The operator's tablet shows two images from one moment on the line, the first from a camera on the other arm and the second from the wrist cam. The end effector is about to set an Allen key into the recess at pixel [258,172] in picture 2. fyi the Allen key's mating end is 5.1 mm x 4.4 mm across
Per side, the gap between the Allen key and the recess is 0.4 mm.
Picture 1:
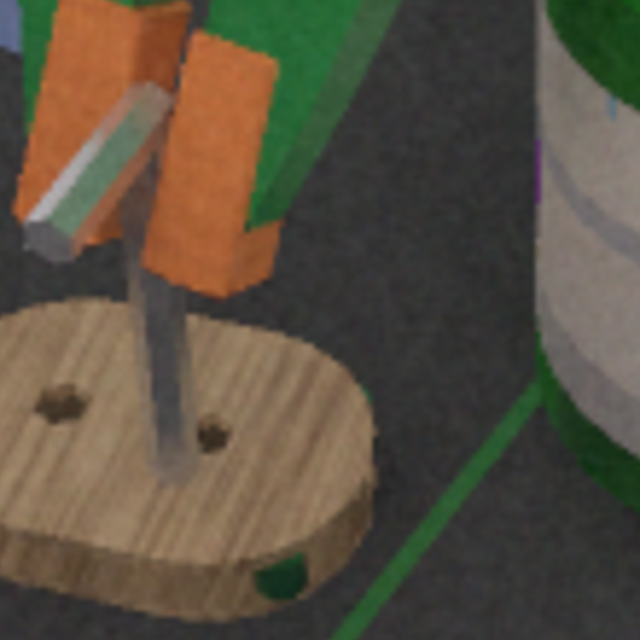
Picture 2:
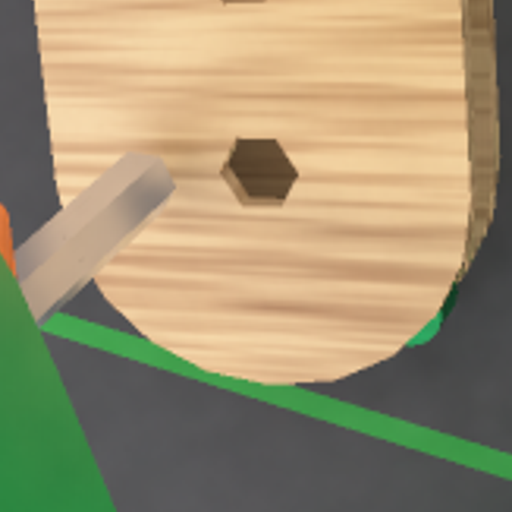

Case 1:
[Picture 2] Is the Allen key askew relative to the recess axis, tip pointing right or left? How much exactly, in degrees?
2° right
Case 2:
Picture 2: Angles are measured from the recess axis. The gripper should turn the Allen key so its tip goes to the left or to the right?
So the tip goes to the left.
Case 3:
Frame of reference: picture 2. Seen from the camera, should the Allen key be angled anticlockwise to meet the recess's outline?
Yes
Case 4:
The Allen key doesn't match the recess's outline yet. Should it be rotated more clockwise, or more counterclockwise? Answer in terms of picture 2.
It should be rotated more counterclockwise.
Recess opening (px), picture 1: [205, 433]
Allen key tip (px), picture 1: [174, 470]
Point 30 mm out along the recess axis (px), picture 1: [185, 199]
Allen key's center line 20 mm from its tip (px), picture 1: [159, 321]
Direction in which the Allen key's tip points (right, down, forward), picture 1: [0.01, 0.81, 0.58]
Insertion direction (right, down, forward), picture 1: [0.01, 0.84, 0.55]
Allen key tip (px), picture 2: [145, 181]
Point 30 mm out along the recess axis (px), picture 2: [95, 346]
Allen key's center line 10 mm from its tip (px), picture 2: [86, 235]
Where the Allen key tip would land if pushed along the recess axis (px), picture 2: [159, 168]
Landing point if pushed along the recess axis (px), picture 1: [176, 490]
